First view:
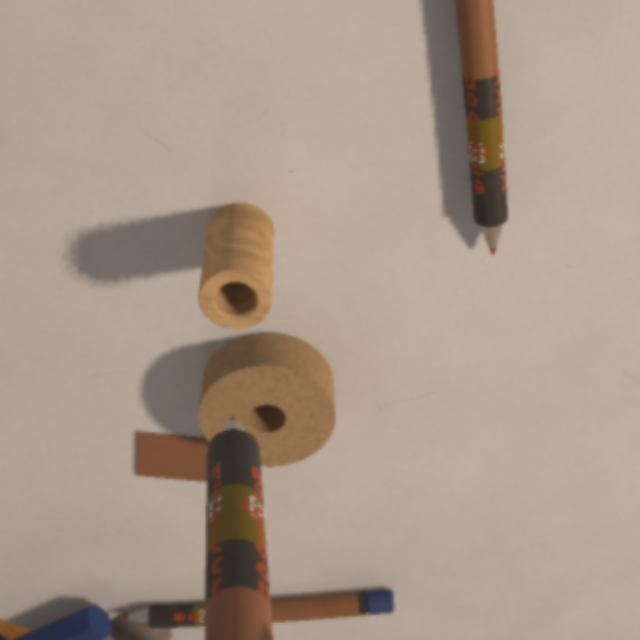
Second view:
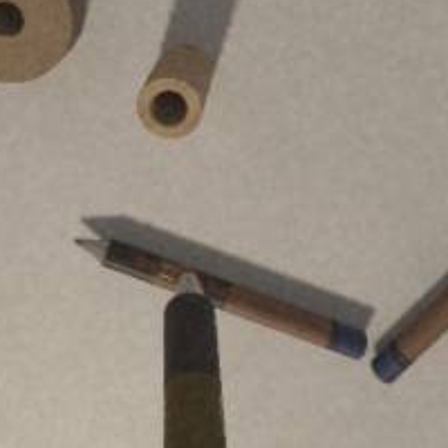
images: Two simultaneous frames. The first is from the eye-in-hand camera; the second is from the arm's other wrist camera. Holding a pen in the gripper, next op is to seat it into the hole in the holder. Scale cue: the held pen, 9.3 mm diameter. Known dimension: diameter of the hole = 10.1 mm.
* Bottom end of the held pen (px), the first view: (232, 418)
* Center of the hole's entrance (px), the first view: (235, 300)
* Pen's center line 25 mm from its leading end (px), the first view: (234, 494)
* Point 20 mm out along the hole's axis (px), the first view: (231, 350)
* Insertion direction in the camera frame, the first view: [-0.01, -0.51, 0.86]
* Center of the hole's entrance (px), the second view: (169, 108)
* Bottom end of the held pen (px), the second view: (188, 268)
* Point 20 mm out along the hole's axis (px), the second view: (157, 137)
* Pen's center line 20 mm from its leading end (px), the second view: (191, 349)
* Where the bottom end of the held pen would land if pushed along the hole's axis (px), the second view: (214, 143)
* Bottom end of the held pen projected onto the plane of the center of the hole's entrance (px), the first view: (244, 246)
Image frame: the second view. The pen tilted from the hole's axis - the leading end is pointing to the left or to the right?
Left
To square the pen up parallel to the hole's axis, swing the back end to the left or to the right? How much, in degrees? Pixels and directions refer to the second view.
10° left
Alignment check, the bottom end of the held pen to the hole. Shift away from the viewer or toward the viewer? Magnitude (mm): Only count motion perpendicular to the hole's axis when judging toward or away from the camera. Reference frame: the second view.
5.8 mm toward
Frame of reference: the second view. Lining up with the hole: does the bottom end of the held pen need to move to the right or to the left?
Left
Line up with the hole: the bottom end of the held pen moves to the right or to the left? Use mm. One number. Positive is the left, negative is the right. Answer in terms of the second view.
14.6
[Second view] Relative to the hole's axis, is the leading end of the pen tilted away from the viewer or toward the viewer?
Toward
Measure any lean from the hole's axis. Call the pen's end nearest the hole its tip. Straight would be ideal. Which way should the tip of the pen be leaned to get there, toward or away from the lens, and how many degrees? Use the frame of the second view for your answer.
Away from the lens, 6°
